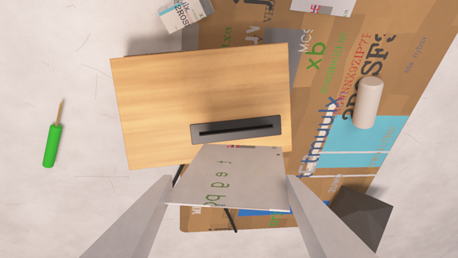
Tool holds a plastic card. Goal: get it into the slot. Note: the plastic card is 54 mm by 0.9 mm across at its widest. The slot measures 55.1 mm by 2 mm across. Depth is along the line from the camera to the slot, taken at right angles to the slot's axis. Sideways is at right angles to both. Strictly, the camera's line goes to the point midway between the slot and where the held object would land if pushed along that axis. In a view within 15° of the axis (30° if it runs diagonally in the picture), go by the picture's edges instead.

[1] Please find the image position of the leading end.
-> (242, 145)
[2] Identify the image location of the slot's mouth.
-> (236, 130)
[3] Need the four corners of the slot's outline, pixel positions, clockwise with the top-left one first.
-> (200, 132), (271, 124), (272, 127), (200, 135)
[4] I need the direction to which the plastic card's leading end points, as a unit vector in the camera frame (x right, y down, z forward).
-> [0.12, -0.25, 0.96]
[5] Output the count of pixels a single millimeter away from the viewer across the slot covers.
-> 1.3
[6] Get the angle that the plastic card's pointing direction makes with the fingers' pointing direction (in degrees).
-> 7°
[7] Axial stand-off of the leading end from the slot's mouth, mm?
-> Can't tell exactly from this far: probably 14 to 38 mm. A closer look would help.
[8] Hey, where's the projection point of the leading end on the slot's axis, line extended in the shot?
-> (240, 136)
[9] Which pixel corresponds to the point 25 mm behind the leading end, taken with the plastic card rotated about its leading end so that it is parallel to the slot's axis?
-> (247, 157)
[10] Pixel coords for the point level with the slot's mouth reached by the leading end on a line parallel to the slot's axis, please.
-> (238, 138)
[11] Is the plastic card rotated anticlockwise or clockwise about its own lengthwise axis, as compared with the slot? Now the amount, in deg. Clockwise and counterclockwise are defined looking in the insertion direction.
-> Clockwise, 5°
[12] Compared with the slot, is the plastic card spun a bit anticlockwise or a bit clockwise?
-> clockwise
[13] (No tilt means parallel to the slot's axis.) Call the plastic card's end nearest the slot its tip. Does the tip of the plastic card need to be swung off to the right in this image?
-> No.
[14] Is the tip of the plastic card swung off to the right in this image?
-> Yes.
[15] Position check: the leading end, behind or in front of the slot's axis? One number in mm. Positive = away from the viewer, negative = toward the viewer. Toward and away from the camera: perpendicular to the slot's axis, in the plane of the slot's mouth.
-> +6
